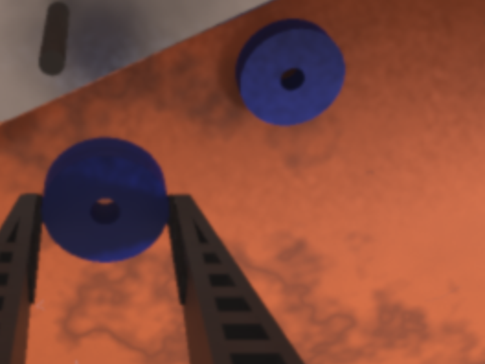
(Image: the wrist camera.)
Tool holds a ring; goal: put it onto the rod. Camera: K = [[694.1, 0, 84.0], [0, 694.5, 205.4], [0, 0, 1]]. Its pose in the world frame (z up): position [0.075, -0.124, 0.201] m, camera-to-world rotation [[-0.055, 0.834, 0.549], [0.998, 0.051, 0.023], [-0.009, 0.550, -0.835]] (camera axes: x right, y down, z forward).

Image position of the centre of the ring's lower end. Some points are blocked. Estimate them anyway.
[104, 190]
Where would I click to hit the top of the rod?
[51, 63]
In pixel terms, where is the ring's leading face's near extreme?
[107, 136]
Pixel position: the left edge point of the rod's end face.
[38, 62]
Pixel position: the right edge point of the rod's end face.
[65, 63]
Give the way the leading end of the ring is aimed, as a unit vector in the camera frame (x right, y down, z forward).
[0.01, -0.55, 0.84]
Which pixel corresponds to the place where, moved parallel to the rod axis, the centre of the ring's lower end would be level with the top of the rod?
[104, 182]
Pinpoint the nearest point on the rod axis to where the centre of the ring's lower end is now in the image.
[50, 69]
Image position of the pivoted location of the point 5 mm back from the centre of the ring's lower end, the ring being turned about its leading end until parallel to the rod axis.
[105, 201]
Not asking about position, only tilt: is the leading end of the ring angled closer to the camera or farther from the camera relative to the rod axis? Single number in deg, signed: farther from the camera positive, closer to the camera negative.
0
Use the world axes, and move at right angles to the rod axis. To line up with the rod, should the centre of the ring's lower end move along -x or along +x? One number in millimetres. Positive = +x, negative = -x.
-31.3
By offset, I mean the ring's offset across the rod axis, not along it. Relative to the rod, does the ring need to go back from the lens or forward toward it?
Forward toward the lens, 31.6 mm.
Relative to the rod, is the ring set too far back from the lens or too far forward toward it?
Too far back from the lens, 31.6 mm.
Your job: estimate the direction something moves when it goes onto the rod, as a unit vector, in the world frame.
[0.00, 0.00, -1.00]
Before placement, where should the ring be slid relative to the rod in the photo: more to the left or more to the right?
It should be slid more to the left.
